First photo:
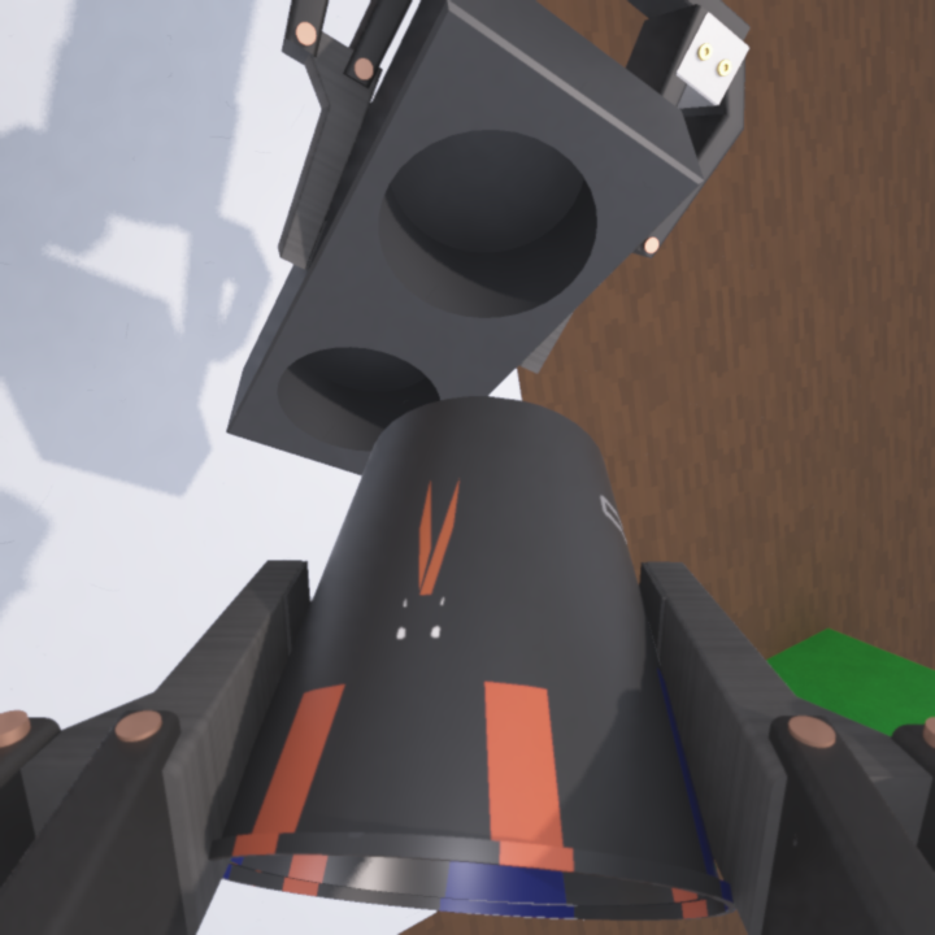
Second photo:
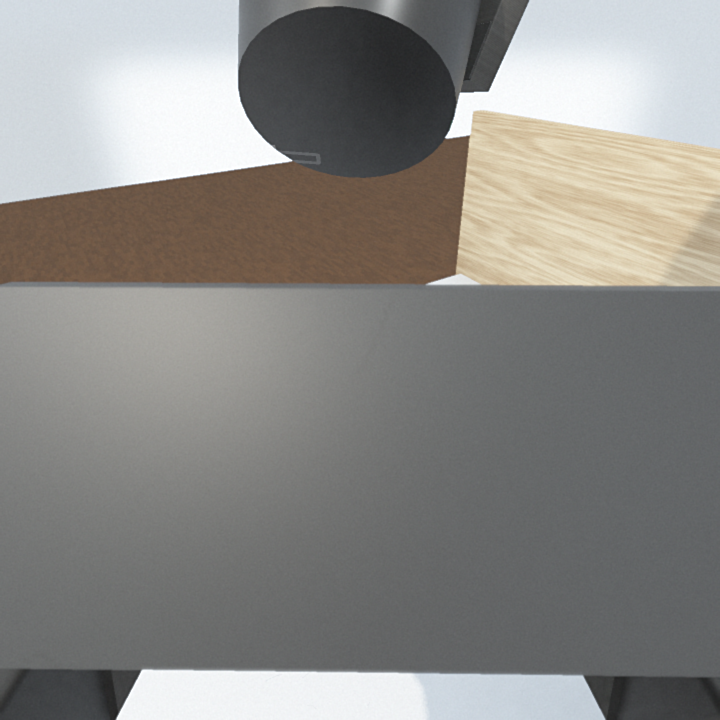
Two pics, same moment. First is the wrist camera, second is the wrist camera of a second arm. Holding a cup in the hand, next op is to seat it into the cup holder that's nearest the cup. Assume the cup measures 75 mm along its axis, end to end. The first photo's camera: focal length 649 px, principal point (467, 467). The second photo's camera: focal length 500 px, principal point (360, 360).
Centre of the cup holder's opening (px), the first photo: (487, 236)
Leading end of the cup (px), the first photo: (486, 477)
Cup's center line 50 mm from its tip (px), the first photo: (472, 714)
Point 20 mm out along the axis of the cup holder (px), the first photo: (487, 288)
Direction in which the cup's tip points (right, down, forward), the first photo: [0.06, -0.79, 0.61]
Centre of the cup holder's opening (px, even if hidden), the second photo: (364, 387)
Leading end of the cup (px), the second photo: (346, 109)
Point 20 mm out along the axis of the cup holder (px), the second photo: (365, 283)
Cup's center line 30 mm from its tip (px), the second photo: (358, 11)
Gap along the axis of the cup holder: 69.0 mm
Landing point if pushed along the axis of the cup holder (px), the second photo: (340, 398)
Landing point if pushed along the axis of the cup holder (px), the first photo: (484, 266)
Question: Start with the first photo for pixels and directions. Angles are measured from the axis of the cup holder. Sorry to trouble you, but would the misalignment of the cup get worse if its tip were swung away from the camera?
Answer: Yes
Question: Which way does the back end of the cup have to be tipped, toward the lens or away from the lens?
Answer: Away from the lens
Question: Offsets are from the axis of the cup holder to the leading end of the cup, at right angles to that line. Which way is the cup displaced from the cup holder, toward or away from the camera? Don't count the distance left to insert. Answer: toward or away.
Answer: away
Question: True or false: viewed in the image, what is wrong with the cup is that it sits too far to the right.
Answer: False
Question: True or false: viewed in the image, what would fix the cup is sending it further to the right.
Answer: True
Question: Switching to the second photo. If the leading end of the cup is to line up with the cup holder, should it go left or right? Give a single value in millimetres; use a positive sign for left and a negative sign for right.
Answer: -4.4
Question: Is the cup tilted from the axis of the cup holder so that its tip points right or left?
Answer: Left
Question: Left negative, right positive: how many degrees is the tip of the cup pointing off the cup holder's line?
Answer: -5°
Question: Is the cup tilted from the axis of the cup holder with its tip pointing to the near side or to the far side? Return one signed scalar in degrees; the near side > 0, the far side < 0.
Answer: -2
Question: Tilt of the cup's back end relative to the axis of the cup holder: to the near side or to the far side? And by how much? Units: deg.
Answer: Near side, 2°
